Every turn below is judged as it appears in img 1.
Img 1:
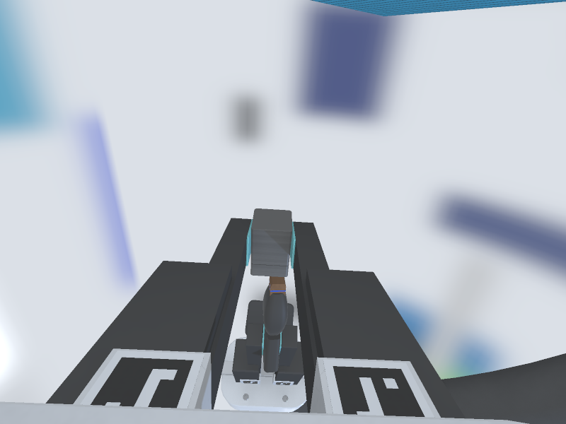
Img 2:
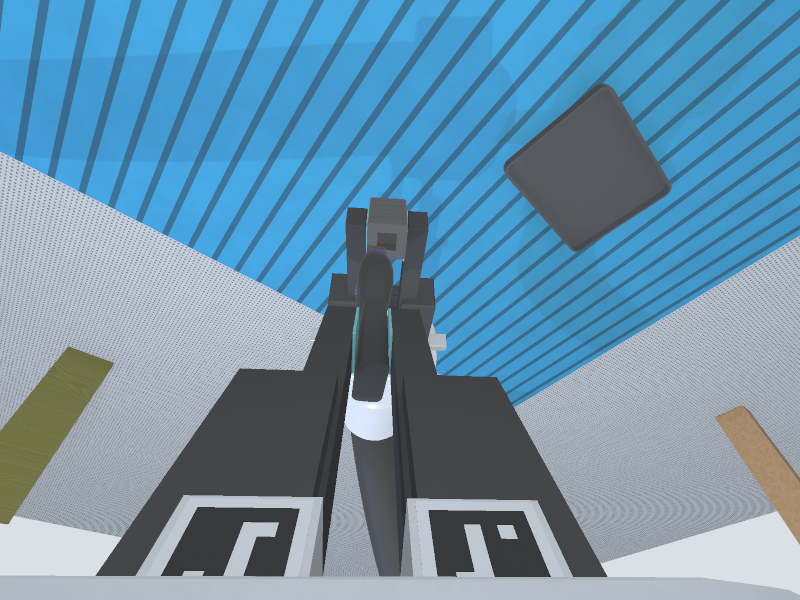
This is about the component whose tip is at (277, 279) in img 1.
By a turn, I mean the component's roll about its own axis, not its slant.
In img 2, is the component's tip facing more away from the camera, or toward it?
away

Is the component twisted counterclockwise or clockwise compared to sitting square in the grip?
counterclockwise
